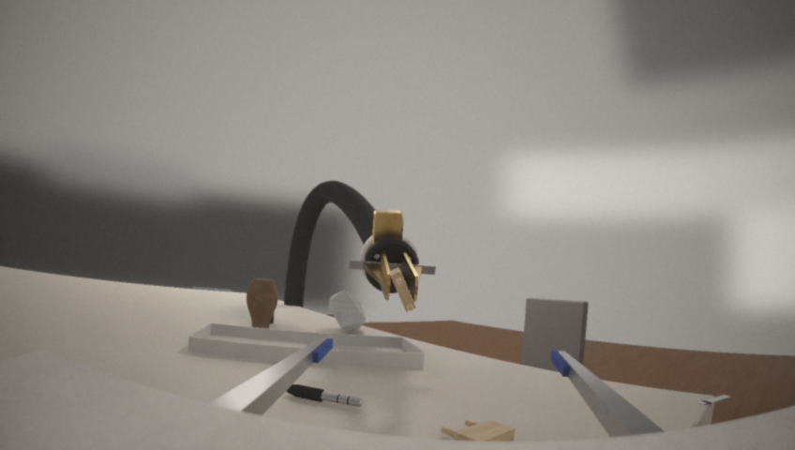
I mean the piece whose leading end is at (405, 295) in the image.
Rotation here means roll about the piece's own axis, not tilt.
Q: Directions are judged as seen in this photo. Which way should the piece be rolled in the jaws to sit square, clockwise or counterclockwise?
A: clockwise

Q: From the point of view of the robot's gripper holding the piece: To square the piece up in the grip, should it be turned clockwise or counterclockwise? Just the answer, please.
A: counterclockwise

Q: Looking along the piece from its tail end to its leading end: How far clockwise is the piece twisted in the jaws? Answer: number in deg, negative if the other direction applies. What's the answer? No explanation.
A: 27

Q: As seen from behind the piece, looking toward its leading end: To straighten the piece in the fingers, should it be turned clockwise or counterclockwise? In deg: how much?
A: 27° counterclockwise
